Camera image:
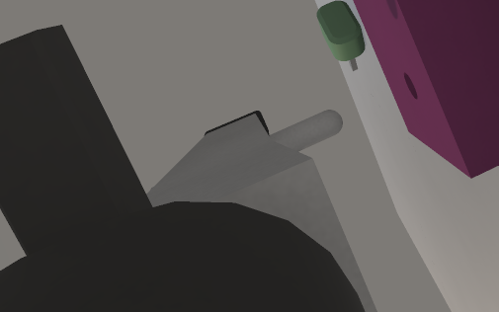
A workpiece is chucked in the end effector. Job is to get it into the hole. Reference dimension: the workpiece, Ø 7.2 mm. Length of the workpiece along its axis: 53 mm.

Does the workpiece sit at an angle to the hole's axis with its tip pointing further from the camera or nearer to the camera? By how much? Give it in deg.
0°
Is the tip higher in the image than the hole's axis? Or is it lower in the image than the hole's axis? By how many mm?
Lower, 0.2 mm
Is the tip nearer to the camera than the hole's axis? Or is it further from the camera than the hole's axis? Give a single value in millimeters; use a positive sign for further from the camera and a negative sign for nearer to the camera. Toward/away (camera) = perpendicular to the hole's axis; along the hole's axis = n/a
-0.3
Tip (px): (341, 117)
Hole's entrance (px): (410, 85)
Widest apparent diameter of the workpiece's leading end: 12 px
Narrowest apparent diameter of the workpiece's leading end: 1 px
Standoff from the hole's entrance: 21.2 mm
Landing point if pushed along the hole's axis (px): (411, 86)
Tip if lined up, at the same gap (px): (341, 117)
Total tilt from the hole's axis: 0°
